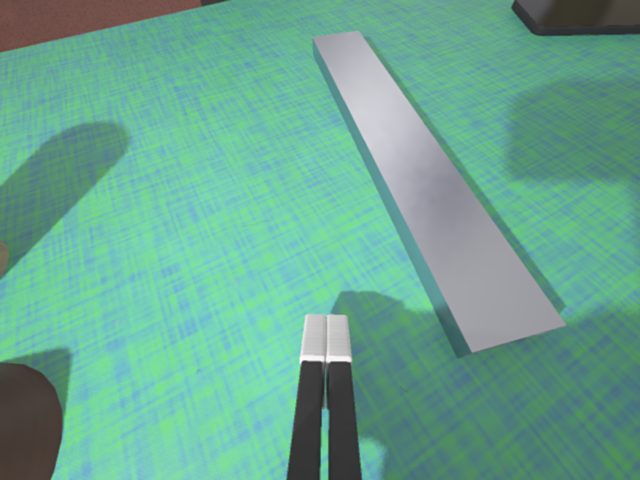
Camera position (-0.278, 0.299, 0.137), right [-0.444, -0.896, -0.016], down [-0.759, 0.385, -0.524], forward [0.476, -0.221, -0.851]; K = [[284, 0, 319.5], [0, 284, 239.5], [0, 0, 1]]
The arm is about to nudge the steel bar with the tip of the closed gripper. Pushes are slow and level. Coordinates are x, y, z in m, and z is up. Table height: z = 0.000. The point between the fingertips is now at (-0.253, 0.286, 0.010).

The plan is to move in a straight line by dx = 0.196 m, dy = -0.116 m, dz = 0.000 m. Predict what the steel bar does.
It slides, and turns clockwise by about 10° (seen from above).

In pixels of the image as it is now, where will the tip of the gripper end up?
(343, 62)

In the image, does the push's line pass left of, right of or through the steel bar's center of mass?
Left of it
